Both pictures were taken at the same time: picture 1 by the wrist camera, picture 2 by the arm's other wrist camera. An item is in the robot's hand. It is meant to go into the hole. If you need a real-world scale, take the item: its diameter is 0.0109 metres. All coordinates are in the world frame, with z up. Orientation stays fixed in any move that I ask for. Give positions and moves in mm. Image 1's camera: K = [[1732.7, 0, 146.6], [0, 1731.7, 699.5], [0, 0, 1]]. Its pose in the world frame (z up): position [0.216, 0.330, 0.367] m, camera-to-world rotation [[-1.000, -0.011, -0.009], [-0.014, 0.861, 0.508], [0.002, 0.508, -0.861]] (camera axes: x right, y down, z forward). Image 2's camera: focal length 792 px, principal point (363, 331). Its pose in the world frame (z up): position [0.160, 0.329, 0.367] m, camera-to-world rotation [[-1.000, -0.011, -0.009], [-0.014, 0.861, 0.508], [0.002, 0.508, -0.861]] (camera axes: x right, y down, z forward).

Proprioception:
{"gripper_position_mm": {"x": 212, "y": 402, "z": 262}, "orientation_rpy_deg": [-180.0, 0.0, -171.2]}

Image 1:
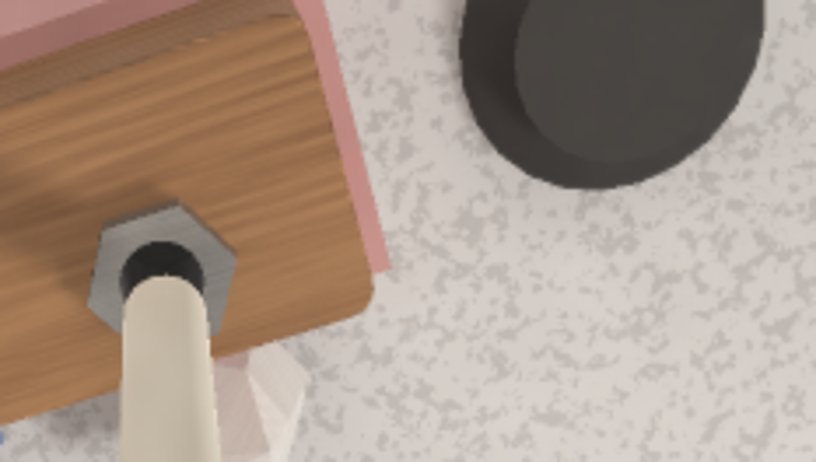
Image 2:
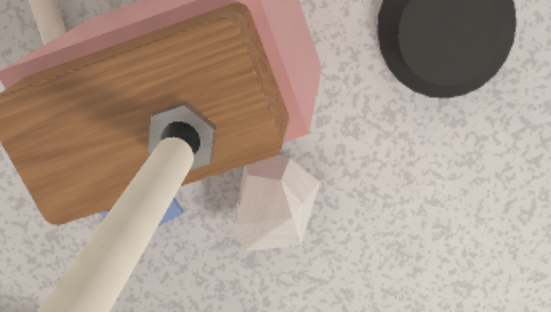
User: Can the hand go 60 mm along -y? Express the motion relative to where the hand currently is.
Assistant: {"x": 0, "y": -60, "z": 0}
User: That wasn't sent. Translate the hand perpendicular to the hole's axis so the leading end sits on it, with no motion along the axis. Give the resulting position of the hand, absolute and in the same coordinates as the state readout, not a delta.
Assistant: {"x": 212, "y": 401, "z": 262}
